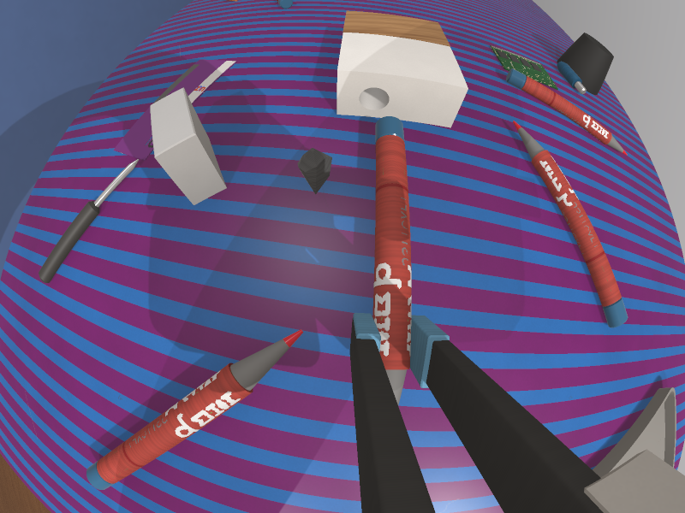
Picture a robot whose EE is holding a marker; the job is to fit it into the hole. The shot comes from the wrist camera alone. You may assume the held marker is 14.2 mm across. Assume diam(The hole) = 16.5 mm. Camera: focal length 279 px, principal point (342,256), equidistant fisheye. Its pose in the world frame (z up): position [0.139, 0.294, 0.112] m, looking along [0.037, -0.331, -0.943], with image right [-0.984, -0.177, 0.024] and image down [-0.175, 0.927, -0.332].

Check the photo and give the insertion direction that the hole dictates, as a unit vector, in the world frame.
[0.12, -0.99, 0.00]
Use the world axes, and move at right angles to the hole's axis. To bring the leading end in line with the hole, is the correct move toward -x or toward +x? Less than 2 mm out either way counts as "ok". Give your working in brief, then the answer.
Move to the right ≈ -7.4 mm, along [-0.98, -0.11, 0.16]
Move away from the viewer ≈ -2.9 mm, along [-0.16, -0.02, -0.99]
x: -7.4 × -0.98 + -2.9 × -0.16 = 7.7 mm
Answer: +x
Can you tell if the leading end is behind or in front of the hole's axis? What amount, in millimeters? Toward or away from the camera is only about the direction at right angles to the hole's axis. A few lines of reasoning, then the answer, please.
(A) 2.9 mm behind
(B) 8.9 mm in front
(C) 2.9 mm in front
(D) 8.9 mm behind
Leading end at (389,124), hole at (374,99)
Gap along the axis ≈ 18.7 mm
Pushed straight in, it lands at (387,102)
Its miss has a component of 3.9 px away from the viewer
Scale that way ≈ 1.36 px/mm
Offset = 3.9 / 1.36 = 2.9 mm
Answer: A
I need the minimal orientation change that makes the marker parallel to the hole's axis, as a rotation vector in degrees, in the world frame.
[0, 0, 0]
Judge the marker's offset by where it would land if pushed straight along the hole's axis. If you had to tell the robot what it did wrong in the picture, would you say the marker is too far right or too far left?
I'd say it's too far right.
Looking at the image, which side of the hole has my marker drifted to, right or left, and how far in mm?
Right, 7.4 mm
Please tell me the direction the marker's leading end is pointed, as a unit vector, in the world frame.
[0.12, -0.99, 0.00]
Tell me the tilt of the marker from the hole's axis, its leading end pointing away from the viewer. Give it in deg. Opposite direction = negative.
0
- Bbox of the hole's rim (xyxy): [359, 87, 389, 110]
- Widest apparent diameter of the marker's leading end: 24 px
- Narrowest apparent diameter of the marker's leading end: 17 px
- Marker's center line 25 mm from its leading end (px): (390,161)
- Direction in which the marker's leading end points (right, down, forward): [0.06, -0.94, 0.33]
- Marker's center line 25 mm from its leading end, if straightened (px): (390,161)
